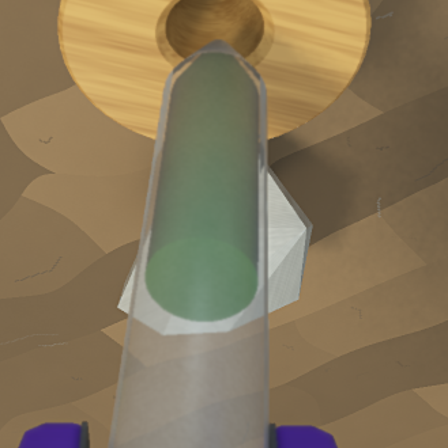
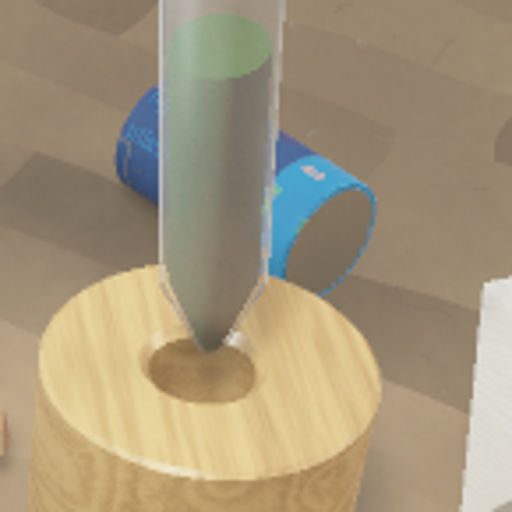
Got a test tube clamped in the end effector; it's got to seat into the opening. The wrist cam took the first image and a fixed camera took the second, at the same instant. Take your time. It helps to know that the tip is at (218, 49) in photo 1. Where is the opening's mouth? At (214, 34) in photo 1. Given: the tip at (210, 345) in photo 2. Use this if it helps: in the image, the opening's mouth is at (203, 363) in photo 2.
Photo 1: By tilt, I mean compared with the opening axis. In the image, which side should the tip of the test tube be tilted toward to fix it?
Left

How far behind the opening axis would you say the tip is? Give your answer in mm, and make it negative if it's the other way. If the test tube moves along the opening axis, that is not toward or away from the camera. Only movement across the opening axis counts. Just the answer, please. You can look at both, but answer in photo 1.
1.5

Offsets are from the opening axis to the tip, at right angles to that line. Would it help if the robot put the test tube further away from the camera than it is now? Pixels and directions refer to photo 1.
No

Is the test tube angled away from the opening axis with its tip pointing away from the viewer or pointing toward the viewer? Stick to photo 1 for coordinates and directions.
Away
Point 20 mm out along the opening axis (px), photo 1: (217, 97)
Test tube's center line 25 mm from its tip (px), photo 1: (213, 117)
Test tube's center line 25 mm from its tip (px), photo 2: (214, 246)
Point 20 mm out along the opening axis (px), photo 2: (216, 277)
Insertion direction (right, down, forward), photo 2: [-0.03, 0.68, 0.73]
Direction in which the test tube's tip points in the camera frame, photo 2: [0.08, 0.59, 0.81]
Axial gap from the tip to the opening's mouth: 3.2 mm
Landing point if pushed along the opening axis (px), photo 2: (208, 359)
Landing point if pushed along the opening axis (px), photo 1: (218, 40)
